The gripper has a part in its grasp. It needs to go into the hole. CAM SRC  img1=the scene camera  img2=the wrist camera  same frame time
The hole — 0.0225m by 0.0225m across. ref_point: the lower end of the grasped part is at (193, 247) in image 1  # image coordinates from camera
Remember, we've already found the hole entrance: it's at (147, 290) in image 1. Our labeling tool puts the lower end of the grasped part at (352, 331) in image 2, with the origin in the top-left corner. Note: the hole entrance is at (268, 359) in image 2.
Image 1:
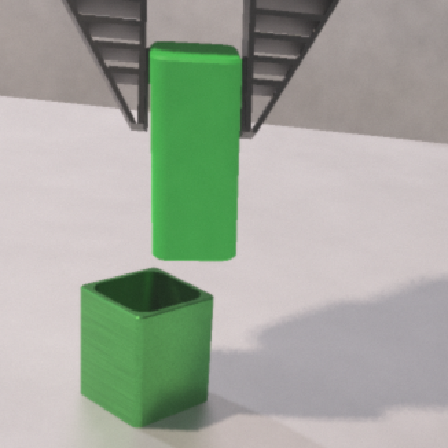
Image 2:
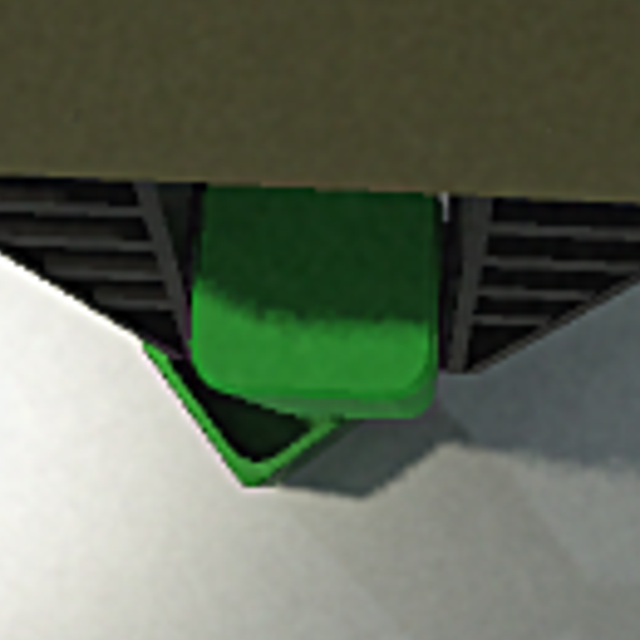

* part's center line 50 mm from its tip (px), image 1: (195, 56)
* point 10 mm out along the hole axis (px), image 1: (149, 255)
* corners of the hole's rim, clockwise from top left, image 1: (86, 286), (154, 269), (208, 295), (140, 315)
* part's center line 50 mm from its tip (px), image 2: (317, 276)
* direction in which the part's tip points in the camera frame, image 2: [0.03, 0.02, 1.00]
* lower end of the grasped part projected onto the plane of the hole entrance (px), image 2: (354, 341)
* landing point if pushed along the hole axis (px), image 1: (191, 288)
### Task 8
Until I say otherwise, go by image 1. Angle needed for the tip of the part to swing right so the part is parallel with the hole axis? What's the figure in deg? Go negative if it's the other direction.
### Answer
-2.2
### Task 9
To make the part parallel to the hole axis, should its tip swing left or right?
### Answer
left
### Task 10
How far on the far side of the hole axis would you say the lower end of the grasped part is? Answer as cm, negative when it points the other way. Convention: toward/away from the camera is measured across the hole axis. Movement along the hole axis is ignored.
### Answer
0.34
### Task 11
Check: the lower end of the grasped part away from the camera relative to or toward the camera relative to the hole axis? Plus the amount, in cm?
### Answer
away, 0.34 cm
